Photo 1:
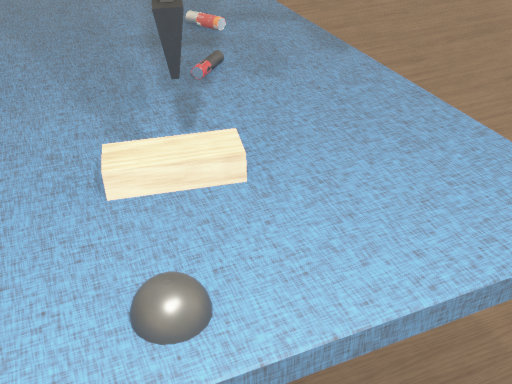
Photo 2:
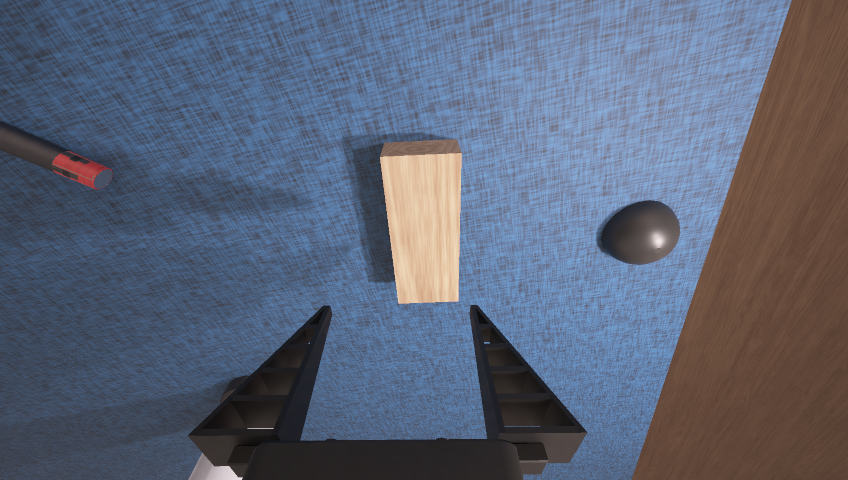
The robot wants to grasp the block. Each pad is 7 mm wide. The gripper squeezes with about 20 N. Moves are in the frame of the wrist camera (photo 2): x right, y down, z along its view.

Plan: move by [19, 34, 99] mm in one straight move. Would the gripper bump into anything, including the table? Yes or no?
No

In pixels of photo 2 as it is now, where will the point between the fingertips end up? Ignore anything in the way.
[431, 323]

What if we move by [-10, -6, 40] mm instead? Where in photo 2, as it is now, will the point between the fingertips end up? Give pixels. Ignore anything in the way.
[390, 287]

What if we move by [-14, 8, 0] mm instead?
[375, 324]
